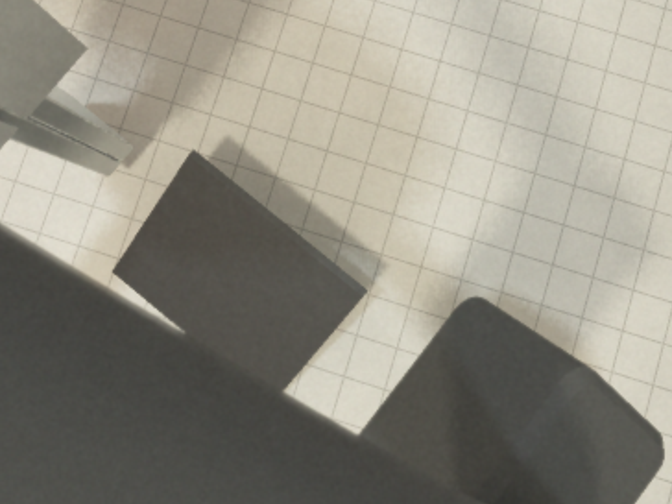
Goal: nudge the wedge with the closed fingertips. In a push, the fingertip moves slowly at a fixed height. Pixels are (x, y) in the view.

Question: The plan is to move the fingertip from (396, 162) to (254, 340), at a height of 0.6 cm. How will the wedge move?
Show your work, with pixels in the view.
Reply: In the view, it goes mostly down.
The center of mass is at (247, 265).
The push's line passes right of the center of mass.
Pushing down, right of the center of mass, turns it clockwise.
Answer: It slides, and turns clockwise by about 35° (seen from above).
